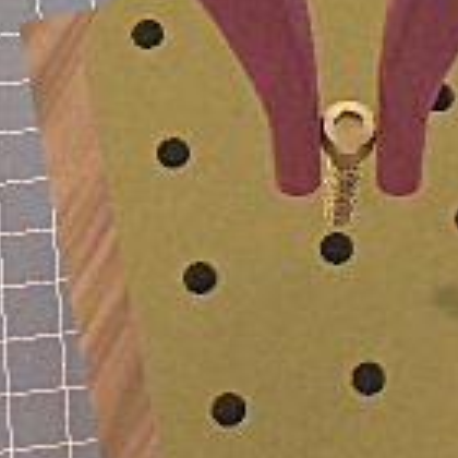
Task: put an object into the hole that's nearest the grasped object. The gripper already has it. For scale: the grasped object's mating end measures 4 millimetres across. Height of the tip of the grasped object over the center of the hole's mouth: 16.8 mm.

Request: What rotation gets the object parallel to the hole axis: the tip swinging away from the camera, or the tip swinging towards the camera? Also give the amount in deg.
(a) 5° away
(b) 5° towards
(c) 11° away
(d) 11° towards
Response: b
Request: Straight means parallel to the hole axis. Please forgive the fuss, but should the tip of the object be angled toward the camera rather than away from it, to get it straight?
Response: Yes
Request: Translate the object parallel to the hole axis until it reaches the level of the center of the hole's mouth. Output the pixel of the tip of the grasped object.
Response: (340, 259)
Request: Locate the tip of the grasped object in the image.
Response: (338, 212)
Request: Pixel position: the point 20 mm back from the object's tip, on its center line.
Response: (344, 161)
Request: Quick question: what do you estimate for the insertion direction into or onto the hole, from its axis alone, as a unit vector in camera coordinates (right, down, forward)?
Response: [0.00, 0.28, 0.96]
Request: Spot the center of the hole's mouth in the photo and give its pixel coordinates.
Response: (336, 248)
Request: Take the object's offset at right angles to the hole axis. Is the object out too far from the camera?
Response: No
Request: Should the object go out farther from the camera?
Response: Yes
